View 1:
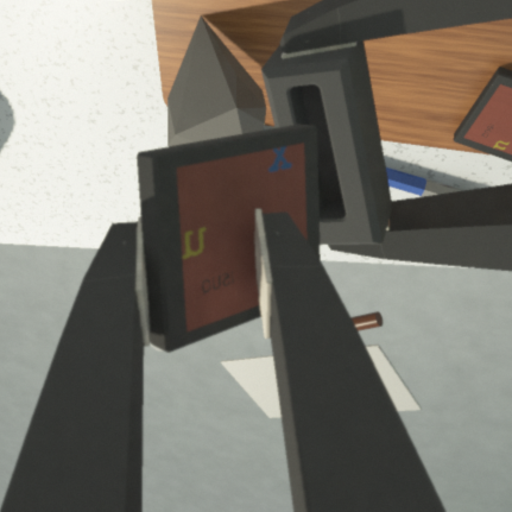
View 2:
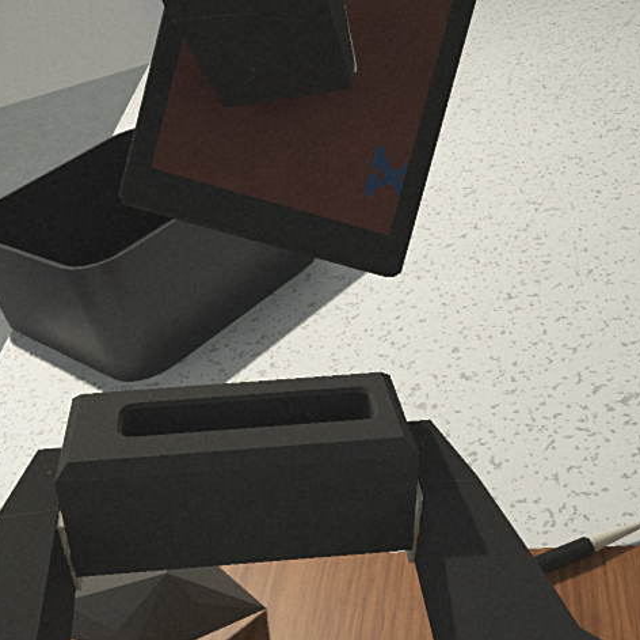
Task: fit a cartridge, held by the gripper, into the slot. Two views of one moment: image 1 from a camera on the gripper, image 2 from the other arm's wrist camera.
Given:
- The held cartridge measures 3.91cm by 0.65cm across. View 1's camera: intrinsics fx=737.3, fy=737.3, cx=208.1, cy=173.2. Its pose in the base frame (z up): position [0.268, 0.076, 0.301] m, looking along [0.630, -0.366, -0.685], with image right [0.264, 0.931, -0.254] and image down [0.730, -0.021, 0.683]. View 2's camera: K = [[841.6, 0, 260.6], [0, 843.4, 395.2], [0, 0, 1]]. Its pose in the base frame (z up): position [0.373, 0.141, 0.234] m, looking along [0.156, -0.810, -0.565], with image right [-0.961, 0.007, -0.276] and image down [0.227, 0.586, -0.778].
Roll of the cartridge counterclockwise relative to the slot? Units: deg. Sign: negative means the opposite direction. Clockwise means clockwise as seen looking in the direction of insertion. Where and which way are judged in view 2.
-1
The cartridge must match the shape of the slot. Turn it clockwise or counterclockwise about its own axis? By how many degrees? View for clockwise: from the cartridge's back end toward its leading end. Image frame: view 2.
1° counterclockwise
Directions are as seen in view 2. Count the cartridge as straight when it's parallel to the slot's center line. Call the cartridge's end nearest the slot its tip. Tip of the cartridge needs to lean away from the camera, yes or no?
Yes
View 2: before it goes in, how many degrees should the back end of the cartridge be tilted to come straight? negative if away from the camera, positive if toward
+28°
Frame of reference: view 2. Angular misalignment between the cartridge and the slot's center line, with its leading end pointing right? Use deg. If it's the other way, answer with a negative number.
-18
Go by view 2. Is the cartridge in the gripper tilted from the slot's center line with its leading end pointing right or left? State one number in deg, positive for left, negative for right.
+18
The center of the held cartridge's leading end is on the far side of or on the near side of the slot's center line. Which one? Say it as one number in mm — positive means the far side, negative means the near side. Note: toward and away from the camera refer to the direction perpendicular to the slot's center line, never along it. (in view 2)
-6.3
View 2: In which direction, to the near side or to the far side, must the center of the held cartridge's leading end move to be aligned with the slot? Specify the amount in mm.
6.3 mm to the far side
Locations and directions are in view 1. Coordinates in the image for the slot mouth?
[318, 156]
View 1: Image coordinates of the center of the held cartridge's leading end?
[310, 209]
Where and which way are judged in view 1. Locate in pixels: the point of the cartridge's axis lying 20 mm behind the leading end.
[246, 227]
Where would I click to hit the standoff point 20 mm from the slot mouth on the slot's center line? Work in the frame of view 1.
[299, 194]
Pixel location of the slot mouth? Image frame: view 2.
[247, 410]
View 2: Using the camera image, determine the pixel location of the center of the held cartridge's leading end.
[260, 241]
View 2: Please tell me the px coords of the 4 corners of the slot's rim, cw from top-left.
[123, 405], [367, 387], [376, 416], [120, 435]
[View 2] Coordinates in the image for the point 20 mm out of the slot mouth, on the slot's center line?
[240, 301]
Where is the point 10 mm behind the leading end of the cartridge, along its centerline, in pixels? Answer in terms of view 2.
[278, 168]
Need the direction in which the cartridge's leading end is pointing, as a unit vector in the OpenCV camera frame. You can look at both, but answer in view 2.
[-0.25, 0.96, 0.09]
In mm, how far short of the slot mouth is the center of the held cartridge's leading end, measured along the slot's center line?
32.1 mm
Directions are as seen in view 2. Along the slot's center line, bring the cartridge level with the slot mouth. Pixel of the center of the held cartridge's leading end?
[269, 432]
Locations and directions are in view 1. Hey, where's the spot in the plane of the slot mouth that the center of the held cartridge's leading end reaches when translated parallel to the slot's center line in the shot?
[339, 144]
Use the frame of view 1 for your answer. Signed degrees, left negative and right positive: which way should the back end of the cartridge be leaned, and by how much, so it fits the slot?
+33°
